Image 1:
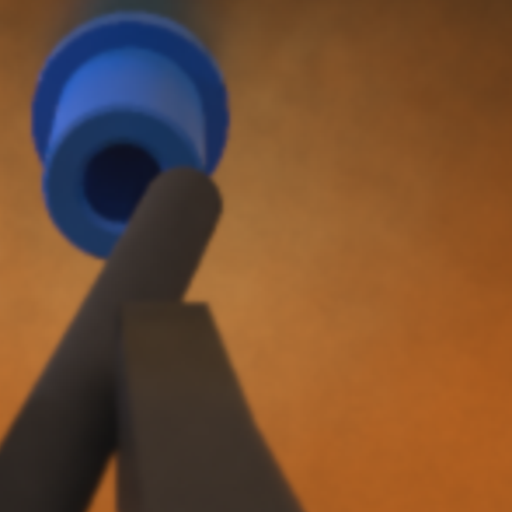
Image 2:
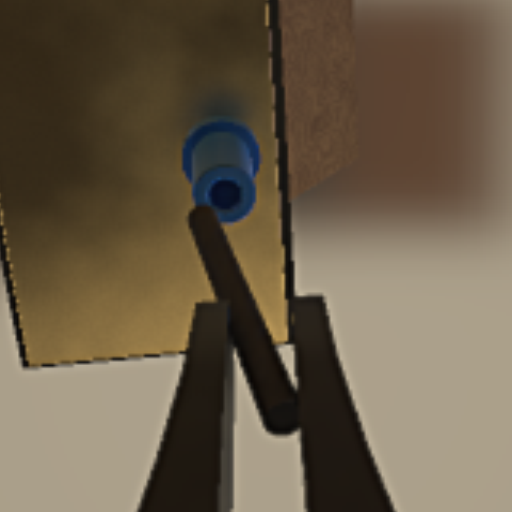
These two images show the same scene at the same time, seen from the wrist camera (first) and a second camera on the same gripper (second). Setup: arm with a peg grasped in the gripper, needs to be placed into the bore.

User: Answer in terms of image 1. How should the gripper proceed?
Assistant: Swing the peg's rear end 7° to the right, pivoting on its tip. Move the peg 4.2 mm to the left and 0.8 mm toward the bottom of the picture. Then guide it straight in.
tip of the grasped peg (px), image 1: (184, 203)
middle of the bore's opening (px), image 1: (123, 185)
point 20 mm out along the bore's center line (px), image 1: (114, 268)
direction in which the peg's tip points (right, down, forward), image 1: [0.19, -0.33, 0.92]
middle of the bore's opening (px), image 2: (224, 195)
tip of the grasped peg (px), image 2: (201, 218)
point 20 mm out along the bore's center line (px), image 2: (229, 240)
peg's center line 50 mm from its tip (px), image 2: (260, 361)
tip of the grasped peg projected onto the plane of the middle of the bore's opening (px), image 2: (201, 202)
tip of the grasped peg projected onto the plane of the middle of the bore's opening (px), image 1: (184, 174)
